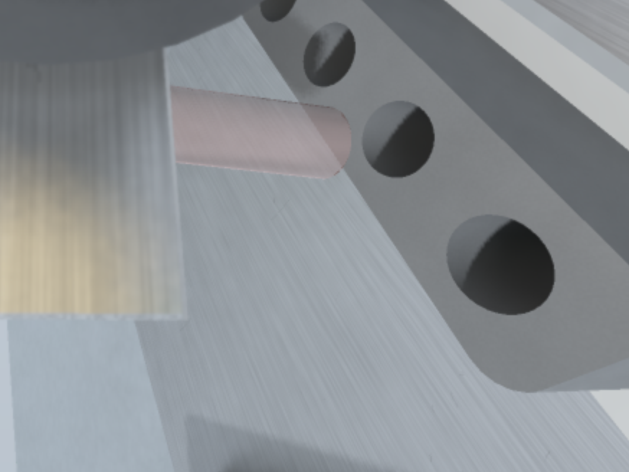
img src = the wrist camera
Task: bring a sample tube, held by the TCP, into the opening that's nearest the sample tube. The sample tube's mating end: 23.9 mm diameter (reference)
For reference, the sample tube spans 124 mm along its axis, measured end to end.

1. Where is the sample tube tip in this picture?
(327, 142)
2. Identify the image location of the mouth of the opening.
(395, 139)
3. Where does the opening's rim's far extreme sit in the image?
(362, 135)
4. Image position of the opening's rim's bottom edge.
(389, 177)
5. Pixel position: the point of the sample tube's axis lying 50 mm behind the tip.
(184, 125)
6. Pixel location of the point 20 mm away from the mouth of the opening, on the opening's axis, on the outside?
(349, 132)
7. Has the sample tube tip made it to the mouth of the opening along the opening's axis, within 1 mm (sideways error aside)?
no
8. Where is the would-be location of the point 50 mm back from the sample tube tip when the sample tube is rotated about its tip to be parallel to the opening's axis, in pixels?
(193, 125)
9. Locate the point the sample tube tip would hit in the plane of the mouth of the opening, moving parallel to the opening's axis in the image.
(392, 151)
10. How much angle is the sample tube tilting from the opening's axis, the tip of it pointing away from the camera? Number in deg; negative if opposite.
-7
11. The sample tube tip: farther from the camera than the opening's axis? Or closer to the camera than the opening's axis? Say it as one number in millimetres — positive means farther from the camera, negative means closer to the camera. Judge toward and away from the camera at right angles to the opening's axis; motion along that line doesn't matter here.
0.6
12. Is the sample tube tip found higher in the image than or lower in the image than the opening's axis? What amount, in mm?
lower, 4.4 mm
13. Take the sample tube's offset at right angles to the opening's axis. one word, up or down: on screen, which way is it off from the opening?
down
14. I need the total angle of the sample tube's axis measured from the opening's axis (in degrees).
7 degrees
